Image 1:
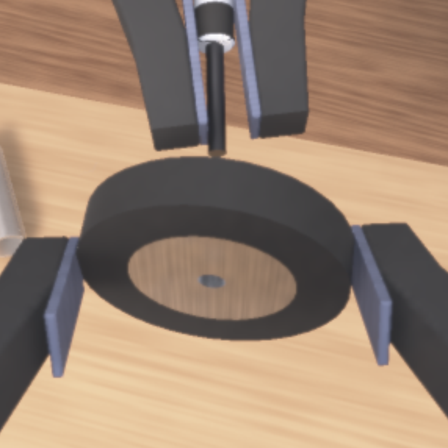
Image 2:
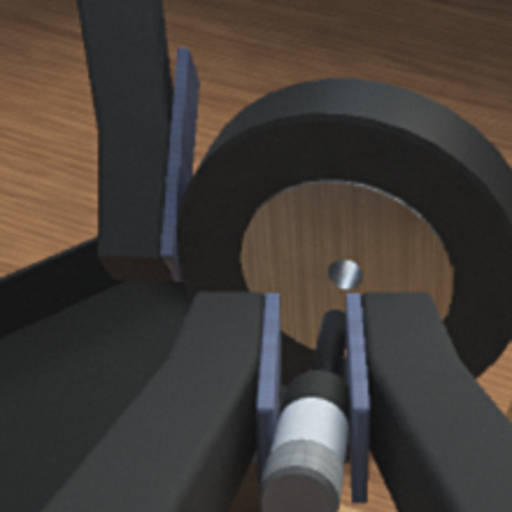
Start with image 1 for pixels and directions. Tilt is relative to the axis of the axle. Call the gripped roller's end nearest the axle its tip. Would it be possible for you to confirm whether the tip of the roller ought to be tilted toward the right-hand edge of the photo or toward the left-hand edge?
It ought to be tilted toward the left-hand edge.
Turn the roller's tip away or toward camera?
toward
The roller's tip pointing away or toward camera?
away
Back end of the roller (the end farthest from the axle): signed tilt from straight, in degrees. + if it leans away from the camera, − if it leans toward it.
-15°
